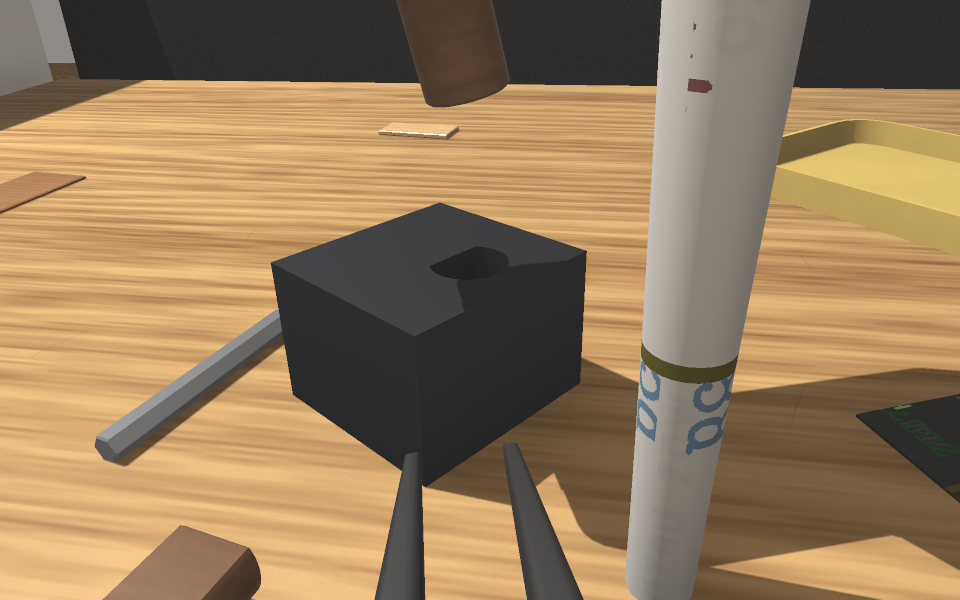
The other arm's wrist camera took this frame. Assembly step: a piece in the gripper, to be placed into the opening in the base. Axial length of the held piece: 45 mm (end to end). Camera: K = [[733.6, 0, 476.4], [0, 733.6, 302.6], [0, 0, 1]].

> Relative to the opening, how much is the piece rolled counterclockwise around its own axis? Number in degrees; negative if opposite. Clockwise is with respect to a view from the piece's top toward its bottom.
-35
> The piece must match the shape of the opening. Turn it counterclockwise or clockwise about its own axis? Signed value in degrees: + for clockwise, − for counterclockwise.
-35
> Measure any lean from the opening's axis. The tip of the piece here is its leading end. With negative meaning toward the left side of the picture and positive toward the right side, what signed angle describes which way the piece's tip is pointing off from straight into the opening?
+13°
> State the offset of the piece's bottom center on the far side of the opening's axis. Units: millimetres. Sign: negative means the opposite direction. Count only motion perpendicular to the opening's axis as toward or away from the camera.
-0.9
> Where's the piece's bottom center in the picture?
(468, 93)
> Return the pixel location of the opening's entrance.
(469, 262)
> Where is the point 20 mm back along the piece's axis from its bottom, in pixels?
(446, 8)
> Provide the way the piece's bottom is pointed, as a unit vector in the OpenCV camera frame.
[0.25, 0.85, 0.47]
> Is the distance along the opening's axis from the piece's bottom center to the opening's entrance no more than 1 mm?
no
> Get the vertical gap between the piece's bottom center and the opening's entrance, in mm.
45.7 mm
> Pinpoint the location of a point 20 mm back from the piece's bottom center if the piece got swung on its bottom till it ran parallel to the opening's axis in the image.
(465, 5)
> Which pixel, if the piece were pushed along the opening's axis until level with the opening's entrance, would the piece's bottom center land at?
(472, 263)
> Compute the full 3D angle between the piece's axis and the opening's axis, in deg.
13 degrees
